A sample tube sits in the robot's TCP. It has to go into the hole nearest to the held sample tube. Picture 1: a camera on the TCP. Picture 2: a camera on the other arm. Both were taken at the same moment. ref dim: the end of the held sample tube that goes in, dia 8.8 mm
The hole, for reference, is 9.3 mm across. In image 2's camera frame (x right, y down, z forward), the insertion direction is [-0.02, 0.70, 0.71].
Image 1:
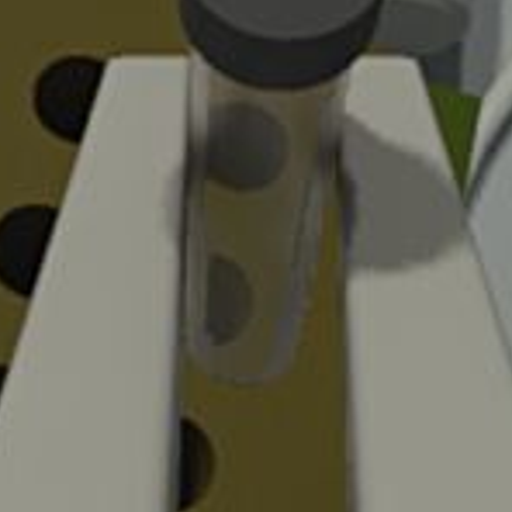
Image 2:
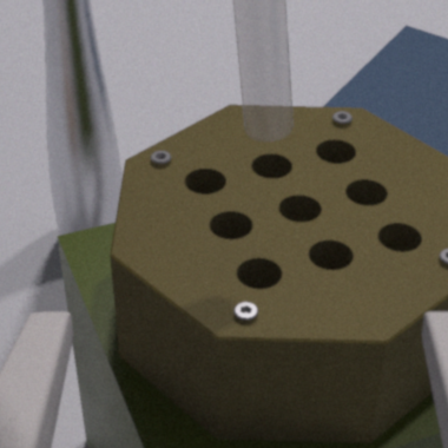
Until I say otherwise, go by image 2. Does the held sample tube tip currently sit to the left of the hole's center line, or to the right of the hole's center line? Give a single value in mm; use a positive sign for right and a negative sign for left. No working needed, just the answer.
+0.8
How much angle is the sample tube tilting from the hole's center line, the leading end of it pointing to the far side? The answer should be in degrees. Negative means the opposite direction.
-8
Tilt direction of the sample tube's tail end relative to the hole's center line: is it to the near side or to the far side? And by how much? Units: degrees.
Far side, 8°
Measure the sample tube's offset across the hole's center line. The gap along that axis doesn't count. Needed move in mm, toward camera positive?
0.6 mm
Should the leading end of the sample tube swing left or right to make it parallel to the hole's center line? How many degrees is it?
Left, 6°
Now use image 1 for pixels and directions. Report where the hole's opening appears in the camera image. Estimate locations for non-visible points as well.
(164, 462)
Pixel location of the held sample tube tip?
(242, 332)
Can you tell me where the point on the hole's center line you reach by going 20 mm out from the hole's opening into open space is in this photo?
(206, 399)
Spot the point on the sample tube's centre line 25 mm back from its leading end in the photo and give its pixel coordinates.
(255, 214)
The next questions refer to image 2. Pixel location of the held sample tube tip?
(269, 131)
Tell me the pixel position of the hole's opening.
(259, 273)
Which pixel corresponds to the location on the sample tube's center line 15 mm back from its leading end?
(263, 52)
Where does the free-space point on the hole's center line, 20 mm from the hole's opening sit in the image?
(262, 195)
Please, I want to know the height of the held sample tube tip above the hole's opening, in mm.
34.2 mm
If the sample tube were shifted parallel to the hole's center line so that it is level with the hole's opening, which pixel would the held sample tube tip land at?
(263, 271)
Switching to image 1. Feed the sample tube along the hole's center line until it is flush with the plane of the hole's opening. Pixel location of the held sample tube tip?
(164, 450)
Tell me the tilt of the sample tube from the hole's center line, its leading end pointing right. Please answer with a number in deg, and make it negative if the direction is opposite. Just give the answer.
+10
